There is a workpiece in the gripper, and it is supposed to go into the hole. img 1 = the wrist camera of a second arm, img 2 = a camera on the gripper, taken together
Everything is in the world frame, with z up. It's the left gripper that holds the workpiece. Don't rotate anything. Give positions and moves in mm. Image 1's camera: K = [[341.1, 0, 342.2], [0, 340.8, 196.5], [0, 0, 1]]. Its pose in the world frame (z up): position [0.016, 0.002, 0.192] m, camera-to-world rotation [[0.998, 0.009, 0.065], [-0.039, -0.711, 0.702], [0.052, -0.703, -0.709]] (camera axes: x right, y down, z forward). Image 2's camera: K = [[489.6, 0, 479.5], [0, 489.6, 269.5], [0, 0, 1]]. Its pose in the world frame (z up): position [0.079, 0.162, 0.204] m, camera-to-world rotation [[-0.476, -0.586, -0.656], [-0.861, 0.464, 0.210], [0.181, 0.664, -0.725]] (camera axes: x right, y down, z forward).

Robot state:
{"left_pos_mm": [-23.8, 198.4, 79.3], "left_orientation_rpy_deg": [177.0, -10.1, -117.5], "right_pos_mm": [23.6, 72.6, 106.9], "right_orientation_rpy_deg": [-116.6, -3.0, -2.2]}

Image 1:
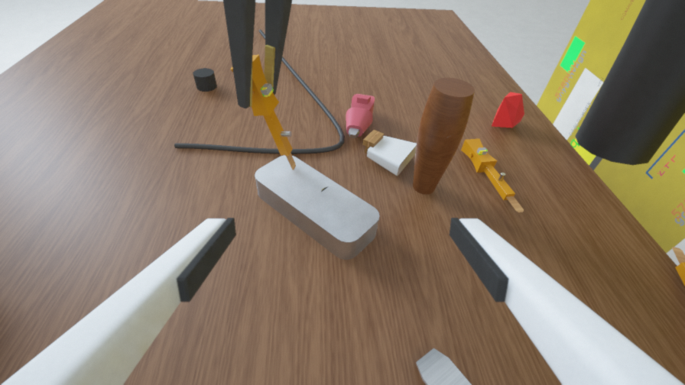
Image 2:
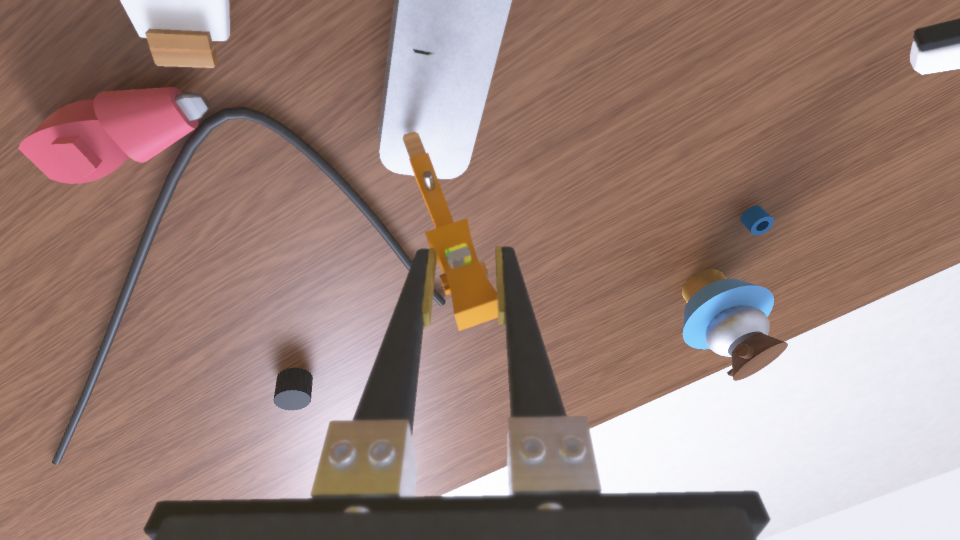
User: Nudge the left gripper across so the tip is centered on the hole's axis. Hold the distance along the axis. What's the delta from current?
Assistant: [23.1, -21.5, 0.0]
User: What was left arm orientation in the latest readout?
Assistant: [177.0, -10.1, -117.5]
